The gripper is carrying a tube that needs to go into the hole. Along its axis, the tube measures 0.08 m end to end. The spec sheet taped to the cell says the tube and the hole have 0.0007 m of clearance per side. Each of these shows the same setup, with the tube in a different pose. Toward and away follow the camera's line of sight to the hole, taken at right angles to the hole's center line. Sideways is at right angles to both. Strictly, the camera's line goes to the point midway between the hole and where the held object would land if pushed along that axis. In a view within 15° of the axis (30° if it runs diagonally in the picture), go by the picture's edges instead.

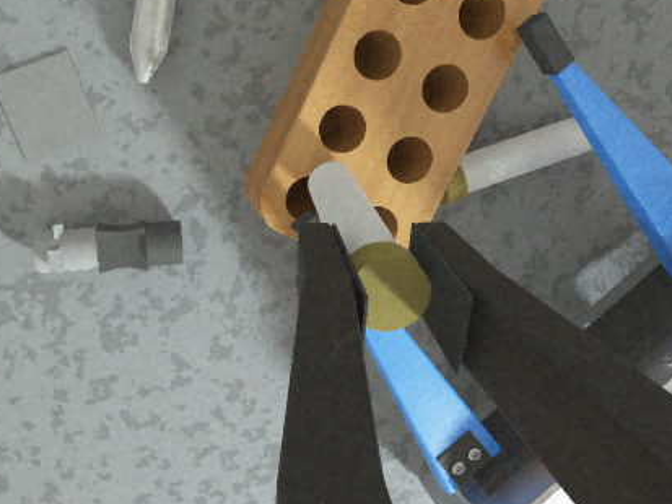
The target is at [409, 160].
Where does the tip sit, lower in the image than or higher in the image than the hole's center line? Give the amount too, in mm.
18.1 mm lower
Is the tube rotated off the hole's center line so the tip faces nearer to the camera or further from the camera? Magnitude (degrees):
3° further
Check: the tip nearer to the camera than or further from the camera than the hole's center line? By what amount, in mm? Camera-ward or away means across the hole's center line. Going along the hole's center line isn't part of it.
25.7 mm nearer
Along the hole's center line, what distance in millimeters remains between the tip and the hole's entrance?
2.8 mm

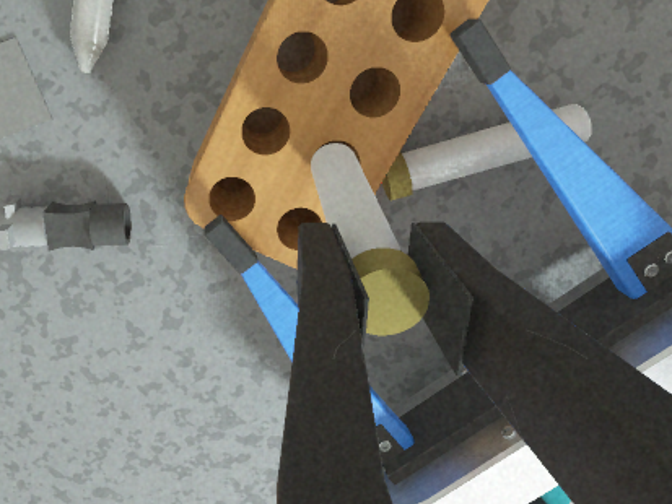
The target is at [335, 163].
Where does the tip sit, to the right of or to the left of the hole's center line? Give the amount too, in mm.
0.7 mm left
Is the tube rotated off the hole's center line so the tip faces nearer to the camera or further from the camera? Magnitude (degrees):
7° nearer
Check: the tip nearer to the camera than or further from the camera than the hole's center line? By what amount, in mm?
2.1 mm nearer
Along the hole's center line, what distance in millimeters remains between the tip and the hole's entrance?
4.0 mm

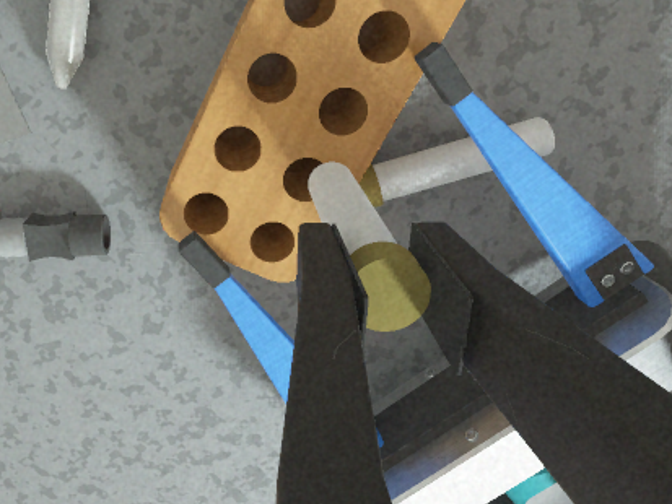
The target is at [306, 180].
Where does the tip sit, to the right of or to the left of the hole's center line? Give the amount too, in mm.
7.5 mm right
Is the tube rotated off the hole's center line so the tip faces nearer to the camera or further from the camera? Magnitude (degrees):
0°
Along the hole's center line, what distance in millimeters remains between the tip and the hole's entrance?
7.1 mm

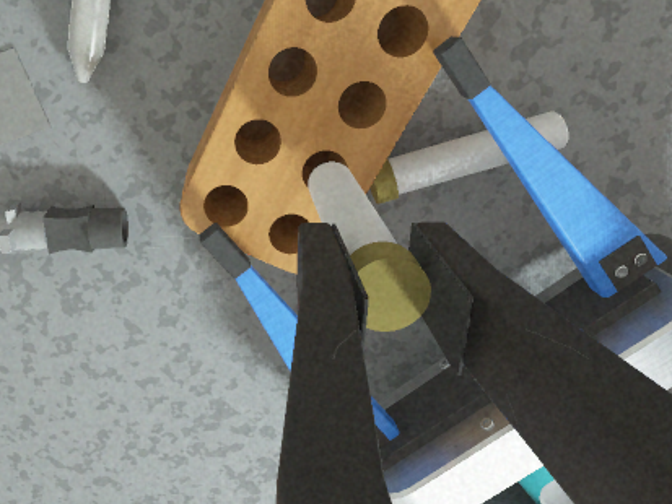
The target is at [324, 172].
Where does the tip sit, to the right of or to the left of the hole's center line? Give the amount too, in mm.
0.0 mm
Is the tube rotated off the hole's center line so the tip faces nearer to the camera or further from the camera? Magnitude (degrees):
0°
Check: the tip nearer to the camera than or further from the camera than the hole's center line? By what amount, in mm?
0.0 mm
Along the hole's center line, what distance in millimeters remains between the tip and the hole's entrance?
11.6 mm

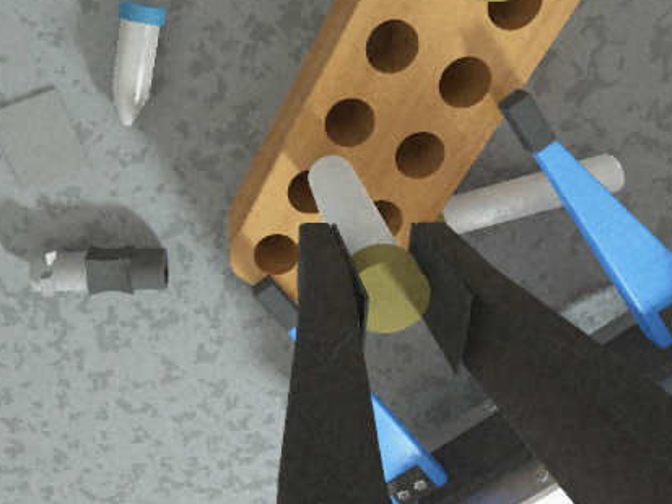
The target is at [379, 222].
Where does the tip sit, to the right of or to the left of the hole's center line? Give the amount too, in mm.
6.9 mm left
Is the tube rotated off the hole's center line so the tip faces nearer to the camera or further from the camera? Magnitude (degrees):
1° nearer
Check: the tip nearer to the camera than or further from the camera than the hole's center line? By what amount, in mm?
25.7 mm nearer
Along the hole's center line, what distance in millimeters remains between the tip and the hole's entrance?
0.6 mm
